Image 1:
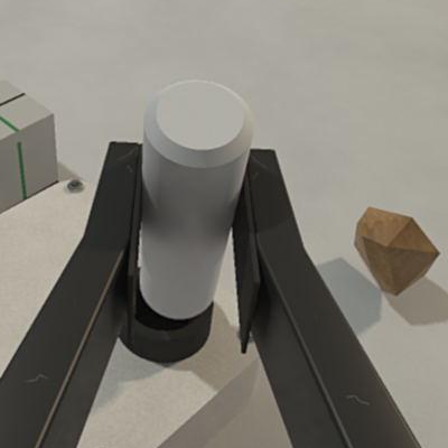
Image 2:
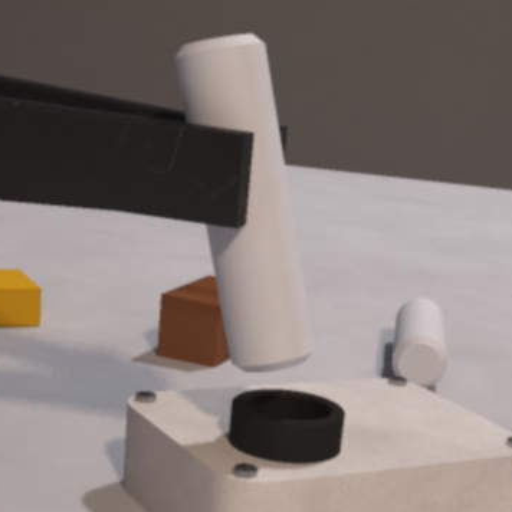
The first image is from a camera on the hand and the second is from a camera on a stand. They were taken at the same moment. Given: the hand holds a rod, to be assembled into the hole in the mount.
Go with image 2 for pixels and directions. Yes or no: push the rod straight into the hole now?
No. Tilt the rod's top 16° to the right and 4° nearer to the camera, pivoting on its bottom. Shift the rod 4.0 mm to the right and 2.0 mm further from the camera. Then push it straight in.
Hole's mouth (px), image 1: (164, 298)
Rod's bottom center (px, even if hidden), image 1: (177, 285)
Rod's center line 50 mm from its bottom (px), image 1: (192, 168)
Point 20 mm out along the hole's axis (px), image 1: (167, 243)
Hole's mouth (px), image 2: (288, 405)
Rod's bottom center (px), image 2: (274, 364)
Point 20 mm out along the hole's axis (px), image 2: (298, 316)
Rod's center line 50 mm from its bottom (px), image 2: (232, 122)
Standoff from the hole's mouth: 9.5 mm
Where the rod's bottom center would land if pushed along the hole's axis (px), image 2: (270, 406)
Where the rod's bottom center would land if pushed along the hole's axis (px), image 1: (175, 310)

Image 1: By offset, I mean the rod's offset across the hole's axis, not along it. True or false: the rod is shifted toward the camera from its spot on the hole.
True

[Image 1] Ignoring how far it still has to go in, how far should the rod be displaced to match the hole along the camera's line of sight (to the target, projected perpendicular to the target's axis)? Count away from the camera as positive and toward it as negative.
+3.3 mm
